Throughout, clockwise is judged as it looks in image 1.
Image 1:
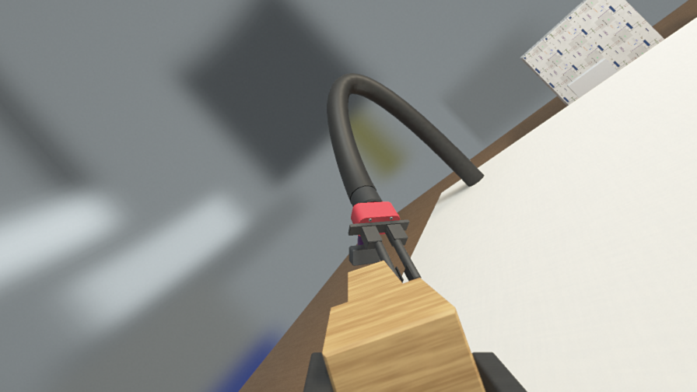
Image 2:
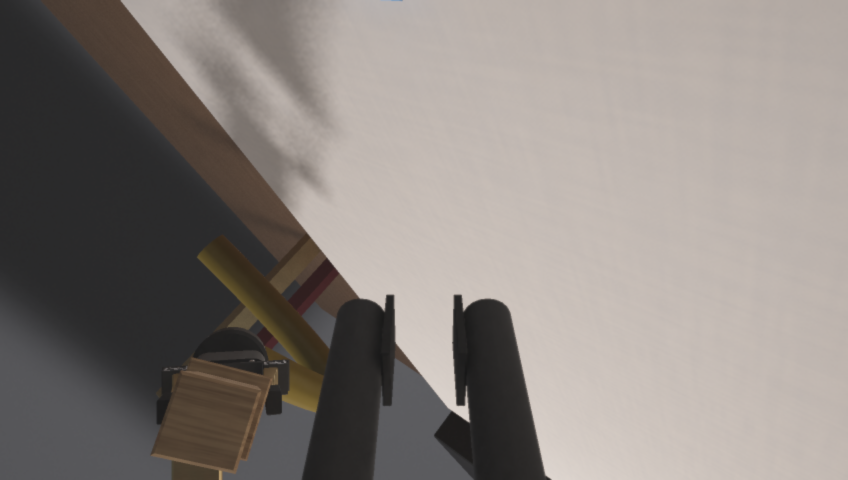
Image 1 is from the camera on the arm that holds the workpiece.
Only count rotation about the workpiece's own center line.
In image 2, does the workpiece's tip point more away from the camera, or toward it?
toward
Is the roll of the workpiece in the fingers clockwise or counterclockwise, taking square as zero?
counterclockwise
